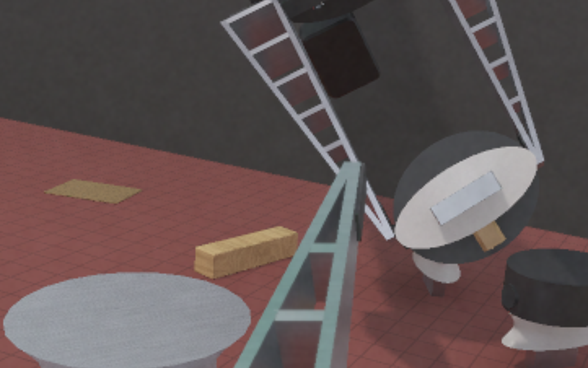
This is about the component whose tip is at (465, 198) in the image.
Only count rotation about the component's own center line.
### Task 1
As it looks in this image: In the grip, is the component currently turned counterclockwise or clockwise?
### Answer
counterclockwise
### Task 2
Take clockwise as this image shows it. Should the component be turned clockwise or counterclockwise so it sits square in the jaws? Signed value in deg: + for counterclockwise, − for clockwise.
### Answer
-5
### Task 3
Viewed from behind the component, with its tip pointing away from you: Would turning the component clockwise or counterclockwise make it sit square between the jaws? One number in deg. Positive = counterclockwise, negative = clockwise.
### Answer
+5
